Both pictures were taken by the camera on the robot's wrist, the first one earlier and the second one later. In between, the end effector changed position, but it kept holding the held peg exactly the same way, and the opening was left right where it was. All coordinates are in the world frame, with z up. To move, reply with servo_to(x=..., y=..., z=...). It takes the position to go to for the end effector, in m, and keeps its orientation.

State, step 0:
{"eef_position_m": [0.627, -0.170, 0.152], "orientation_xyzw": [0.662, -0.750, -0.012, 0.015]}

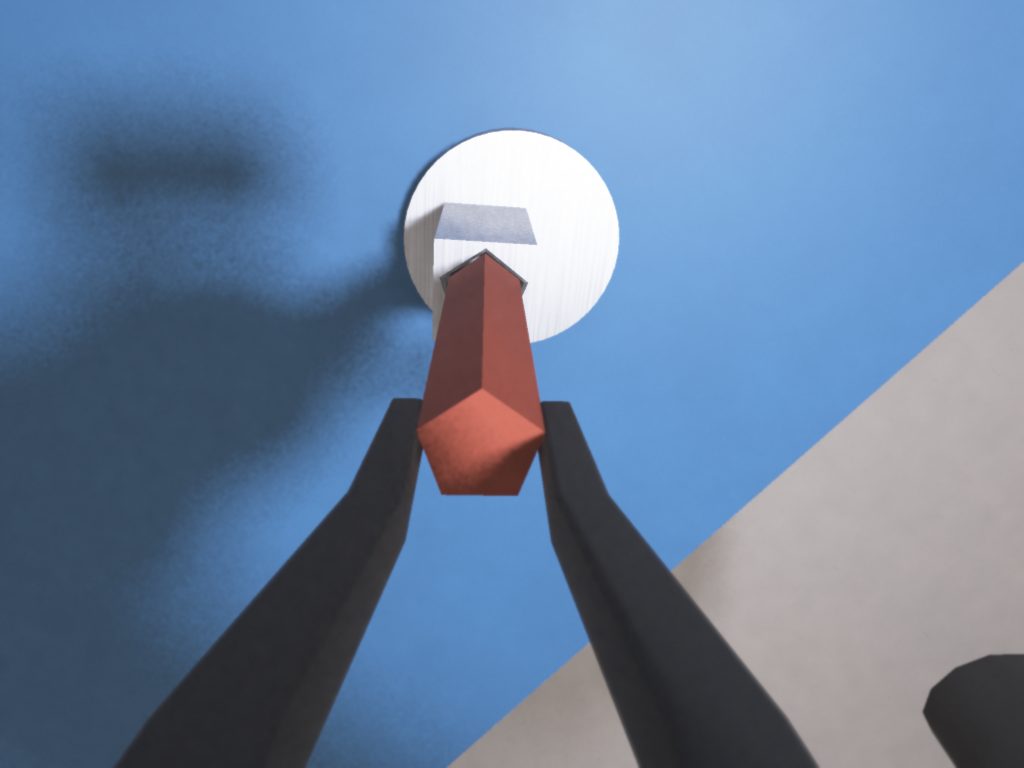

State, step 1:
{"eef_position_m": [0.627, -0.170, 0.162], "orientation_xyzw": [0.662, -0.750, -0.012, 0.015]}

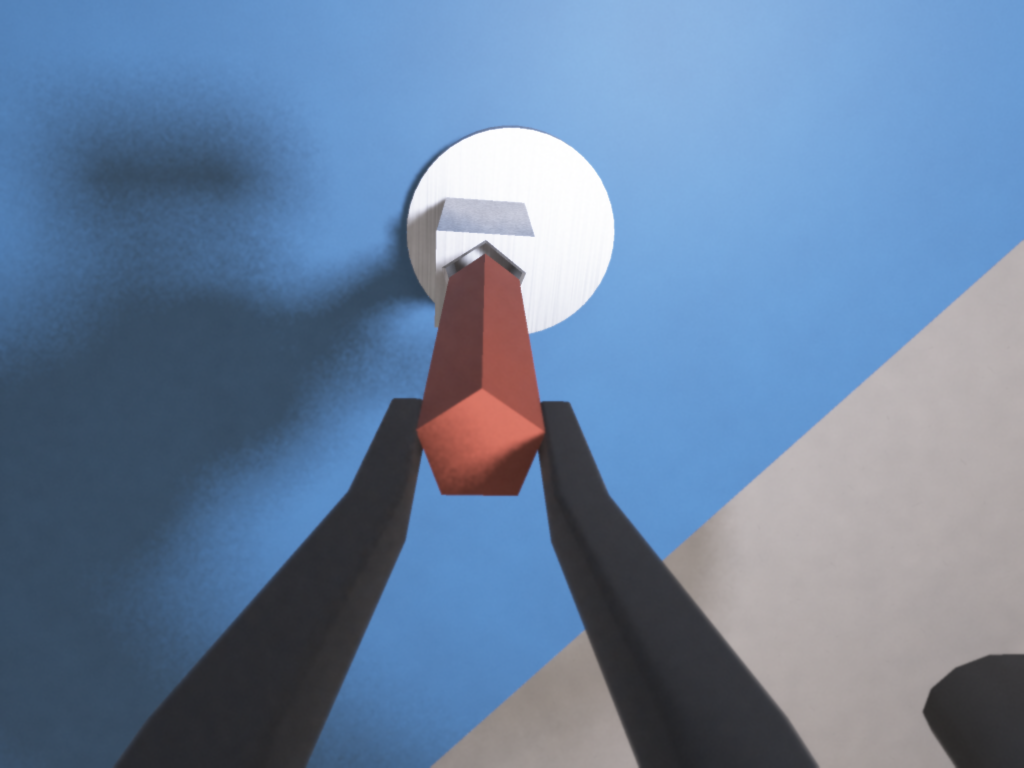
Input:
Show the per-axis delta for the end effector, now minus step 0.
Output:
[0.000, 0.000, 0.010]
